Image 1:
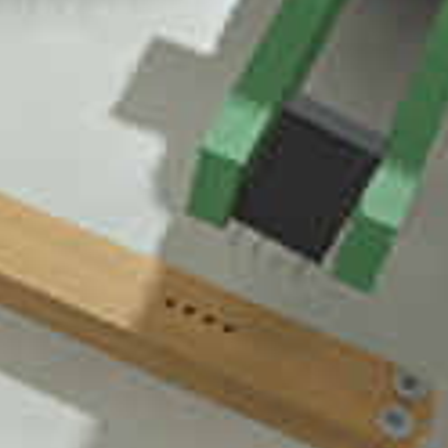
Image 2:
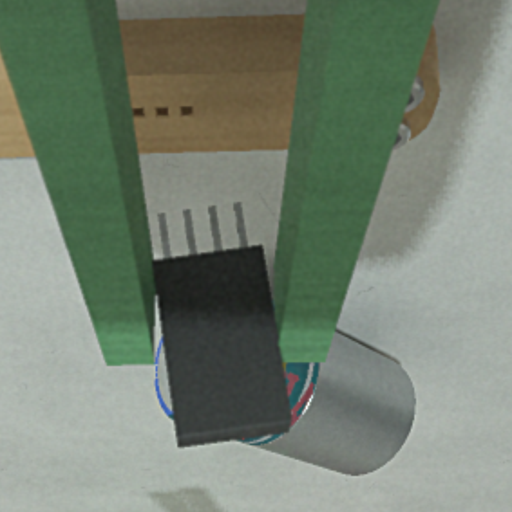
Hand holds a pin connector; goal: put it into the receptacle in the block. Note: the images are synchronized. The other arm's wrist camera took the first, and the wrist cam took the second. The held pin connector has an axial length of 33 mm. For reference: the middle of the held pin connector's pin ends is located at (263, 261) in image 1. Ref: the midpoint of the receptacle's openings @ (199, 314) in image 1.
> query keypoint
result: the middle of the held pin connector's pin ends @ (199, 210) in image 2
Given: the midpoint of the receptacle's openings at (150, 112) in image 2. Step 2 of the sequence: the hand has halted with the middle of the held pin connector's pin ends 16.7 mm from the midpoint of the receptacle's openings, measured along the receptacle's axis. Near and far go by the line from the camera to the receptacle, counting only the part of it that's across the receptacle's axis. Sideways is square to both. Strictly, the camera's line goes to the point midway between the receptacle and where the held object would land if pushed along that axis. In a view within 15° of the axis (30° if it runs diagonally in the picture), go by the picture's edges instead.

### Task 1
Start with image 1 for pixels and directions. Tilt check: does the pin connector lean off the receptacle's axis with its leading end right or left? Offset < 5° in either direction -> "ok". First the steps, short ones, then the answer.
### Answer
Leading end at (263, 261)
30 mm back along its center line: (331, 136)
If it were straight, that would be at (304, 124)
The difference has a component of 28.8 px right
At about 7.42 px/mm, that's 28.8 / 7.42 = 3.9 mm
Its tail end leans asin(3.9 / 30) = 7° that way, so its leading end points left
Final answer: left
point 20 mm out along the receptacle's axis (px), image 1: (221, 236)
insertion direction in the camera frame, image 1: [0.01, 0.65, 0.76]
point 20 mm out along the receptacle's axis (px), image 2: (149, 239)
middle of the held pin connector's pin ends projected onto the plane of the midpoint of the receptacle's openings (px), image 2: (198, 103)
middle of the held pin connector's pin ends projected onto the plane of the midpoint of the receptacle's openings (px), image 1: (242, 325)
